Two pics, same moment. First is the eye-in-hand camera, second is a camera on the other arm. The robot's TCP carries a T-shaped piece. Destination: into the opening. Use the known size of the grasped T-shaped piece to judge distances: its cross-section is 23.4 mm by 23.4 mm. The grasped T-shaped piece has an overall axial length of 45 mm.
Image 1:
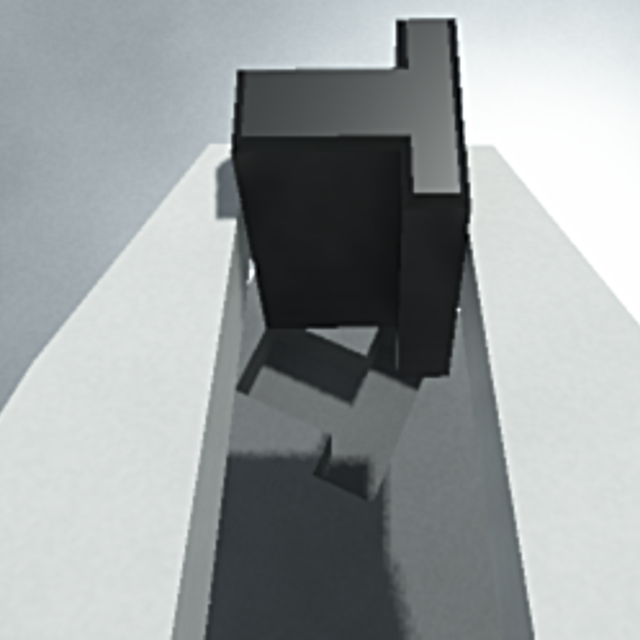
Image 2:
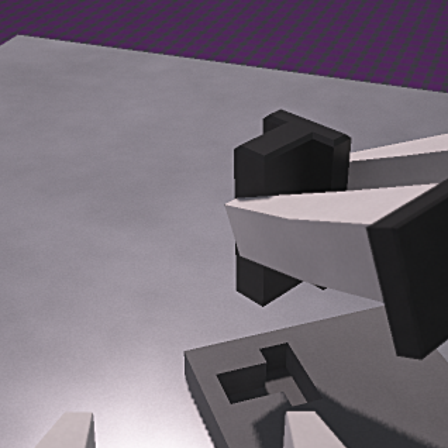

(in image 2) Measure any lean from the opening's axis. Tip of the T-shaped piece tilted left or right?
Right

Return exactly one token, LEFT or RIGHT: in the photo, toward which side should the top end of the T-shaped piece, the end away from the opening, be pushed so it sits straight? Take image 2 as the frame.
RIGHT

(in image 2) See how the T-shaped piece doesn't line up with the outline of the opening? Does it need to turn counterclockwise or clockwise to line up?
clockwise

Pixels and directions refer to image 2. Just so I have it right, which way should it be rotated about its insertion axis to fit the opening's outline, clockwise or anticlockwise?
Clockwise

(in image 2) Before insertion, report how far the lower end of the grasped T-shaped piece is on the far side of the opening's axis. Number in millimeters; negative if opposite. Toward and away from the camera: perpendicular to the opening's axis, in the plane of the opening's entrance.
3.4

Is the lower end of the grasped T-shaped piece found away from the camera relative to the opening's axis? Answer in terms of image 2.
yes

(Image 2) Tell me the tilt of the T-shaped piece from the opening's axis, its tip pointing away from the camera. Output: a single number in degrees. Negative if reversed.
-0.2
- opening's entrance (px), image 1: [328, 385]
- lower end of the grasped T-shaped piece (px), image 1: [355, 294]
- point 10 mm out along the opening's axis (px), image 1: [327, 362]
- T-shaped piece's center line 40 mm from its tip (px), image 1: [349, 128]
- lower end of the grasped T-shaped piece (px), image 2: [279, 283]
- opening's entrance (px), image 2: [264, 379]
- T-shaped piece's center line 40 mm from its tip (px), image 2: [282, 153]
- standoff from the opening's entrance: 34.0 mm
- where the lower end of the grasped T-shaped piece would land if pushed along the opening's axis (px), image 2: [273, 372]
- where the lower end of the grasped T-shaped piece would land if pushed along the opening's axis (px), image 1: [355, 383]

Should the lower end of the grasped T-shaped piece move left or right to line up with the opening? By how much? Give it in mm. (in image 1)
left, 4.2 mm

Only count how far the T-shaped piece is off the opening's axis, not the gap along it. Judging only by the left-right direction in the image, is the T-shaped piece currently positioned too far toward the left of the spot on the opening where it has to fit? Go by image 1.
No
